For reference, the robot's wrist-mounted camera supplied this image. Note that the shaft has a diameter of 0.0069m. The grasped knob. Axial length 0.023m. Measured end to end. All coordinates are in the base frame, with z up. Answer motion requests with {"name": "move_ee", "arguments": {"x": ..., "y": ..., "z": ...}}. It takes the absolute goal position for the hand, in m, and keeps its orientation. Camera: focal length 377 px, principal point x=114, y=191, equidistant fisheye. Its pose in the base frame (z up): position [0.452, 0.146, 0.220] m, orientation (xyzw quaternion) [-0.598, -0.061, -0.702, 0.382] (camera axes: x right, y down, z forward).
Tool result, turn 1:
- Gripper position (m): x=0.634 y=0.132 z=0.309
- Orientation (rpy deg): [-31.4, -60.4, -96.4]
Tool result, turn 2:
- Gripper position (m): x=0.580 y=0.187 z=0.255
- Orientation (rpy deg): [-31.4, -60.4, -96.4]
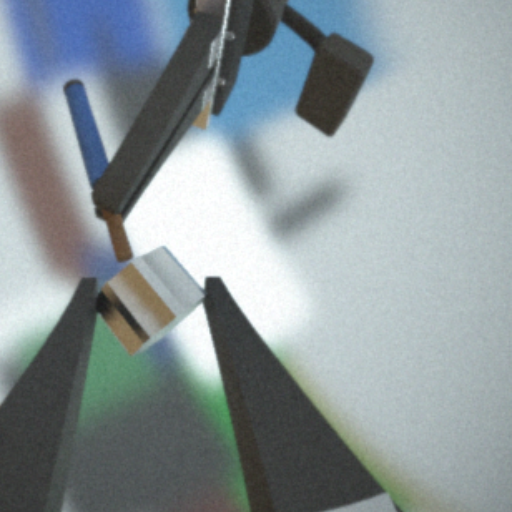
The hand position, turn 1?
x=0.634 y=0.132 z=0.309

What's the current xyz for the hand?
x=0.580 y=0.187 z=0.255

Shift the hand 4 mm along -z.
{"name": "move_ee", "arguments": {"x": 0.580, "y": 0.187, "z": 0.251}}

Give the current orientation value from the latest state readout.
[-31.4, -60.4, -96.4]
